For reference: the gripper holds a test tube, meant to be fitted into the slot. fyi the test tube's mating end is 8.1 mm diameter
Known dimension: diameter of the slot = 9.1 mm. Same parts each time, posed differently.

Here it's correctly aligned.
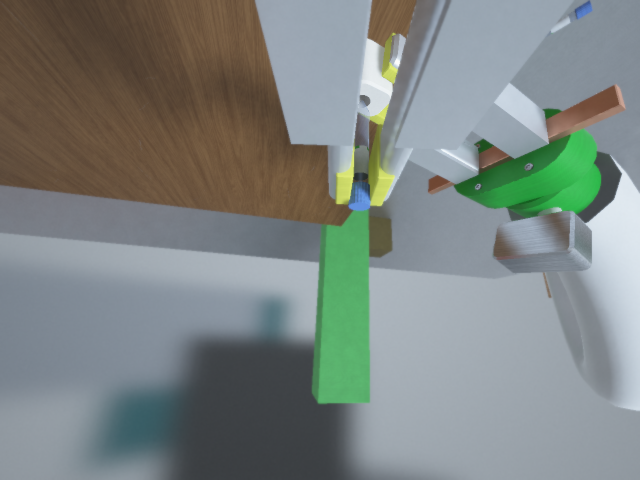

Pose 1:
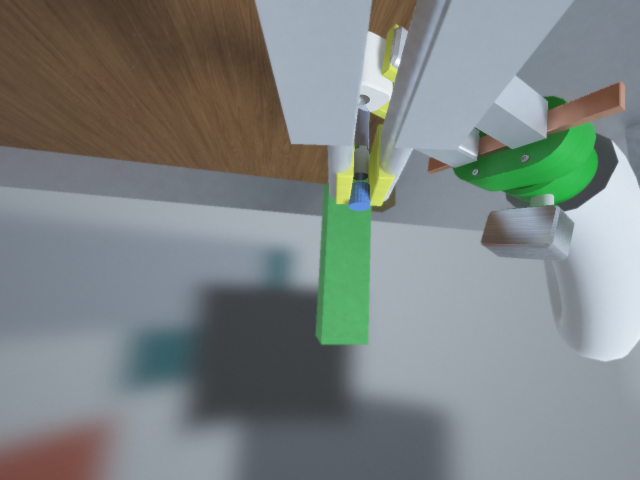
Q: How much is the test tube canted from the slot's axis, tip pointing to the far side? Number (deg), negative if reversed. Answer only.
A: 10
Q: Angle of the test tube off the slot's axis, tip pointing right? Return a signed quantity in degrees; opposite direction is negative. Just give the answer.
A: -1
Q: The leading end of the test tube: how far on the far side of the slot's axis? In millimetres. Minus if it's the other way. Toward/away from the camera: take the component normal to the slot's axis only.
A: 0.0
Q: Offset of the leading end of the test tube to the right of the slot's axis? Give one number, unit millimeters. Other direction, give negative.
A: 0.3
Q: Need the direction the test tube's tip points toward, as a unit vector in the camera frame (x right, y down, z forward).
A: [0.06, -0.96, 0.27]

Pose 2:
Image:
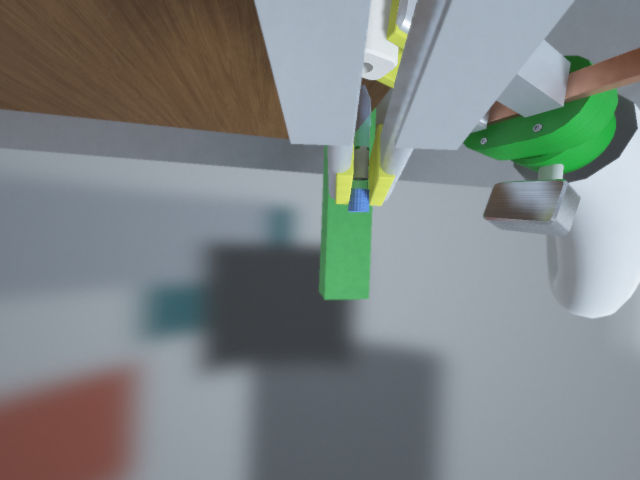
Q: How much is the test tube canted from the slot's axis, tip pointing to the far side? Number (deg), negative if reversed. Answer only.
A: 2
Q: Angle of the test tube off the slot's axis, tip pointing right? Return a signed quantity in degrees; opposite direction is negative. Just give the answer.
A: -1
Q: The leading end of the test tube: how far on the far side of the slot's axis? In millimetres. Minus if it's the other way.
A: -2.2
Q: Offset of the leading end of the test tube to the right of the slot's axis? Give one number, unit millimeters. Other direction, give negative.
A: 0.4
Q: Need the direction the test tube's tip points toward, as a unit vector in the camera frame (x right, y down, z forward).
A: [0.03, -1.00, -0.04]

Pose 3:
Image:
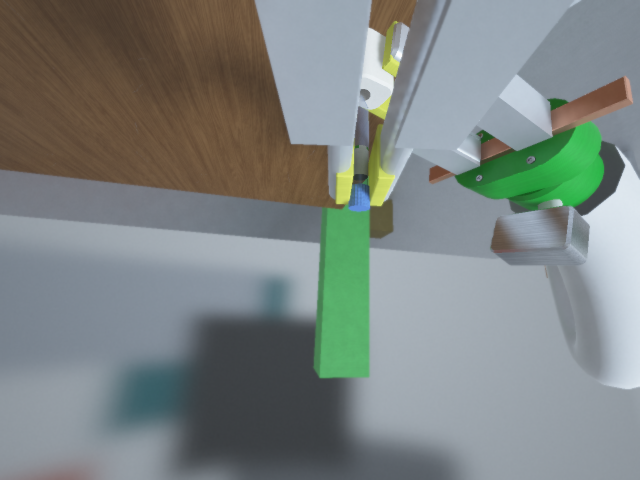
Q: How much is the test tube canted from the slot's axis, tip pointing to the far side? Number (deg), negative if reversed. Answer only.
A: -1
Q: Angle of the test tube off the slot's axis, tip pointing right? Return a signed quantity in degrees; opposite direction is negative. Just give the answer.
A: -1
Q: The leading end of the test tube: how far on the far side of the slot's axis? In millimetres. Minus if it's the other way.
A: -0.2
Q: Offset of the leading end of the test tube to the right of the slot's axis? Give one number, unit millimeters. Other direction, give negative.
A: -0.5
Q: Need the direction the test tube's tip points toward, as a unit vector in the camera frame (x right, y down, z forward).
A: [0.04, -0.98, 0.19]

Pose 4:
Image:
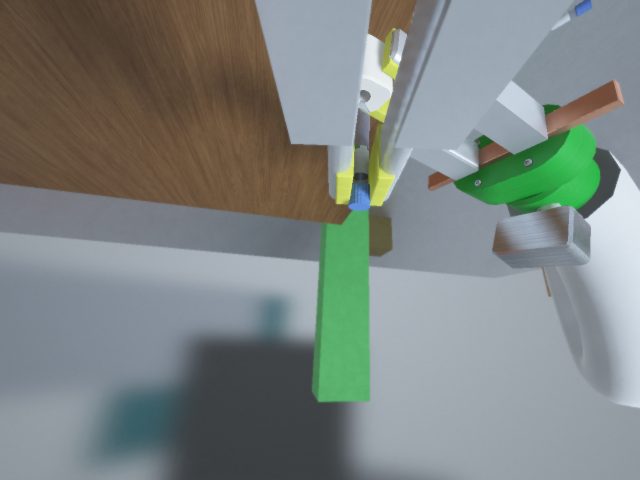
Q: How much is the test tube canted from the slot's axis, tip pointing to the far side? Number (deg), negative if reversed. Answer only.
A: 0
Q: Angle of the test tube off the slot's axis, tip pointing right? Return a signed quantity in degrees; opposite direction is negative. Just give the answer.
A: 0
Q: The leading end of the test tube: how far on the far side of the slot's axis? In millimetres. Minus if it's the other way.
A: -0.3
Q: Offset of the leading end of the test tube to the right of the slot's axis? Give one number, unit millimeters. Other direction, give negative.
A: 0.0
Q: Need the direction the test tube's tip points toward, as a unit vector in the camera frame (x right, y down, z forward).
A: [0.06, -0.96, 0.27]

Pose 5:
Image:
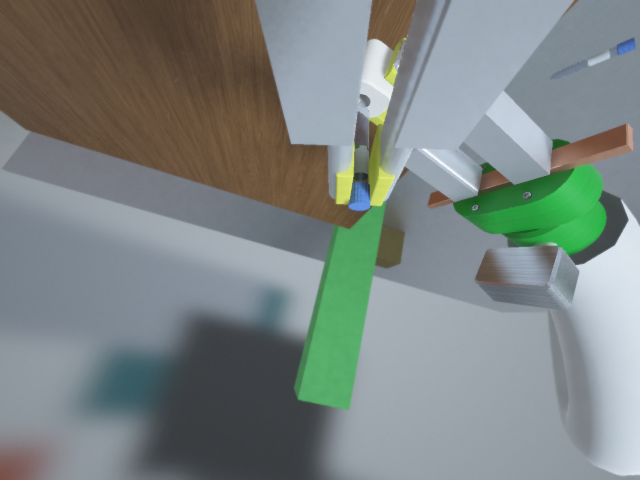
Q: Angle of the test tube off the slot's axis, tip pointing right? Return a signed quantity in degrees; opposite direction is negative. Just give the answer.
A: -11
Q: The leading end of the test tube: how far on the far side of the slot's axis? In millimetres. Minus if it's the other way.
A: -0.3
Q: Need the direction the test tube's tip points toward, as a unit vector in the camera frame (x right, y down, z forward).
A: [0.06, -0.96, 0.27]

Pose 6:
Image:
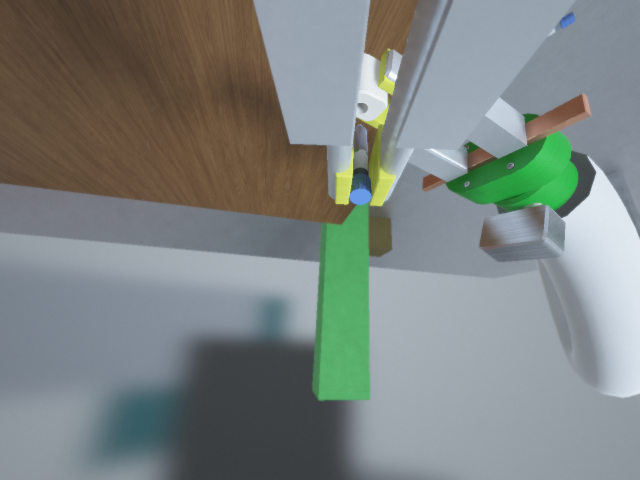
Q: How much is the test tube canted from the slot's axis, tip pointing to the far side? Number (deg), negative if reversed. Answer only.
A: 22
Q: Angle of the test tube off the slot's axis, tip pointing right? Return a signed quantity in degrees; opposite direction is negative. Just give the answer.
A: -1
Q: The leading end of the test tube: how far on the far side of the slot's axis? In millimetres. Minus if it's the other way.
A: -0.1
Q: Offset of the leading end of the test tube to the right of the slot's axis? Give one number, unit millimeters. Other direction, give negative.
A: -0.3
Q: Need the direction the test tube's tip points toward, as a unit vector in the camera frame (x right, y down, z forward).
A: [0.07, -0.79, 0.61]

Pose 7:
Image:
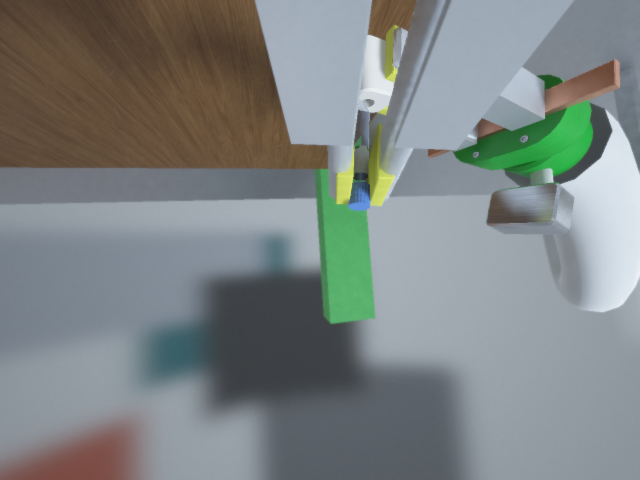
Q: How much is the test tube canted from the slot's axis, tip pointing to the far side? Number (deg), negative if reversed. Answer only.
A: 16
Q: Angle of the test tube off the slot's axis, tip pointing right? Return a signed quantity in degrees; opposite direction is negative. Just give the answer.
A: 4
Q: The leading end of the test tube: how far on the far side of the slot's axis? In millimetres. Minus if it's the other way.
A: -3.2
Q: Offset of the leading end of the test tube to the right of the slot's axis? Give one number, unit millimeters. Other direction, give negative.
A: -2.2
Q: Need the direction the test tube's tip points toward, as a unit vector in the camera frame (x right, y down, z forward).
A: [0.06, -0.96, 0.27]
